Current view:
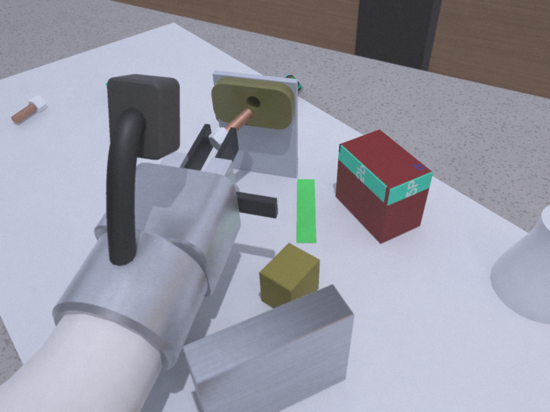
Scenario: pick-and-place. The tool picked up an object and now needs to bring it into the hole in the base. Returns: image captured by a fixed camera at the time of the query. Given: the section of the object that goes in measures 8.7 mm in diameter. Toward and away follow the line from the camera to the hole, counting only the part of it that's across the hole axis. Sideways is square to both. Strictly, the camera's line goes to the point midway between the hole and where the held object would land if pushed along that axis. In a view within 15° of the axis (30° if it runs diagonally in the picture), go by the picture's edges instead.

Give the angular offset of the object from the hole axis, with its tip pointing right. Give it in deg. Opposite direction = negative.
15.6

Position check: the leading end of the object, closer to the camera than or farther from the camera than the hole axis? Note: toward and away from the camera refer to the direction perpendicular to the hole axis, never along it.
farther

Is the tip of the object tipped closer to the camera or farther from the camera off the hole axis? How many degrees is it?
25.4° closer

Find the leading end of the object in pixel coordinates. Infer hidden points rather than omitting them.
[249, 112]

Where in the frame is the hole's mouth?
[253, 102]

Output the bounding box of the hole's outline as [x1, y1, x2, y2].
[246, 96, 260, 109]

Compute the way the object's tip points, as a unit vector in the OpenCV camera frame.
[0.64, -0.68, 0.35]

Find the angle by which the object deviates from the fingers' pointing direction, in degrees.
27.9

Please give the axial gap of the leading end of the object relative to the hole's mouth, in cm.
0.6

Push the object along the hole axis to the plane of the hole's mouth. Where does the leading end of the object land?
[251, 108]
